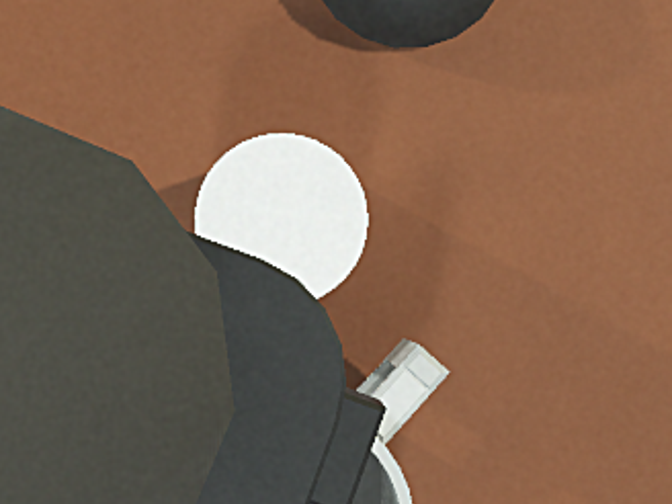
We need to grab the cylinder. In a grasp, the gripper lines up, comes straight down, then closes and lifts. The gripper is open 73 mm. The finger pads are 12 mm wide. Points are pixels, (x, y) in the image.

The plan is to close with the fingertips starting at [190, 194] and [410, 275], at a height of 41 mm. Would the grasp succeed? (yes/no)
yes
